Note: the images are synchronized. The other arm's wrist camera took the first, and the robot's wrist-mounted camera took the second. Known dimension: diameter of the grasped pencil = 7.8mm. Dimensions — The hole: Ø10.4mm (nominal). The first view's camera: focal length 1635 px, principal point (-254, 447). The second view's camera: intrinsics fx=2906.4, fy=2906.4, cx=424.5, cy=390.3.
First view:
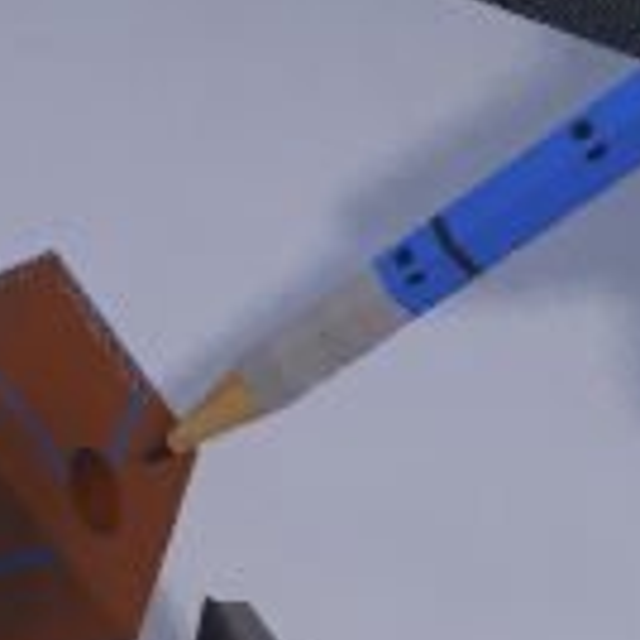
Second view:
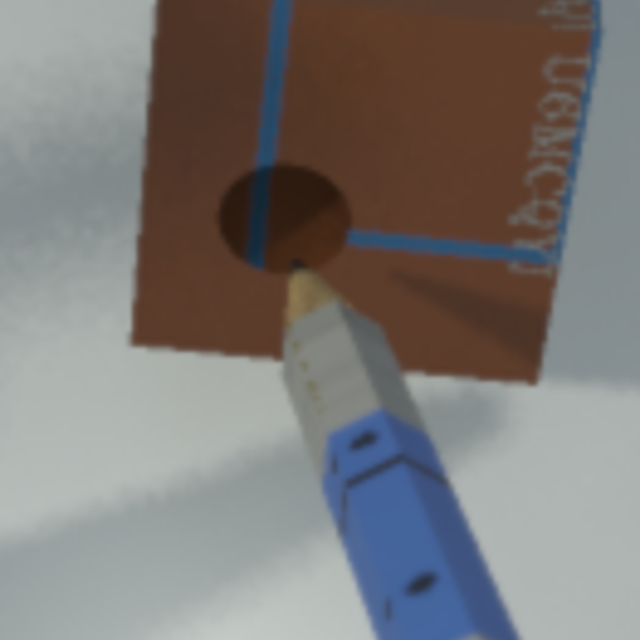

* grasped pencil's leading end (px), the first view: (147, 461)
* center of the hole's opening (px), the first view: (95, 491)
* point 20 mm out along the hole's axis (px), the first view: (252, 447)
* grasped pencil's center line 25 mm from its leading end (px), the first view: (328, 335)
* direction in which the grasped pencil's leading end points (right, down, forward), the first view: [-0.58, 0.51, 0.63]
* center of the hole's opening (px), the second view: (284, 220)
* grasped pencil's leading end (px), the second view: (295, 263)
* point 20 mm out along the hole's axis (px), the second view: (274, 376)
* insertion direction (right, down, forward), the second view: [0.00, -0.61, 0.79]
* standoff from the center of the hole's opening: 7.4 mm
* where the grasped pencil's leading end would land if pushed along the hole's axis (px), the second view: (299, 208)
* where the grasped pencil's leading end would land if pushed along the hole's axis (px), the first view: (92, 478)
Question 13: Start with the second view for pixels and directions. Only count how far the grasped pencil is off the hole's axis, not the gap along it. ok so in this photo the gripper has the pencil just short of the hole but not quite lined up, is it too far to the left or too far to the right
too far to the right
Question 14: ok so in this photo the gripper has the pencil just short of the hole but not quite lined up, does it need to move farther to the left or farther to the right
farther to the left
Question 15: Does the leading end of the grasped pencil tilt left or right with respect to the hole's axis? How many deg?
10° left
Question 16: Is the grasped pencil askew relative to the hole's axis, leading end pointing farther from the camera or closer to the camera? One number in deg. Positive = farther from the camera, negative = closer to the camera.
+13
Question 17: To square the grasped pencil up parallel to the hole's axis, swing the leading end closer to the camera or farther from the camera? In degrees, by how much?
13° closer
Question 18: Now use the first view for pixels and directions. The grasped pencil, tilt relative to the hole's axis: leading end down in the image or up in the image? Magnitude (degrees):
16° down
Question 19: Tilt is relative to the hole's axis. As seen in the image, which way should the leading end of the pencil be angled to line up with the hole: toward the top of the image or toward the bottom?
top
